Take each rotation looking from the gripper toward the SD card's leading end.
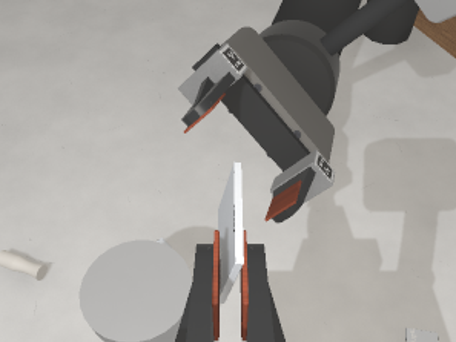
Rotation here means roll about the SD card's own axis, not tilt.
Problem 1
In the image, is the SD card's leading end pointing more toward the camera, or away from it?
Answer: Away
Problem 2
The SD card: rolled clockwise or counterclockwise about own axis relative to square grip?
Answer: Clockwise
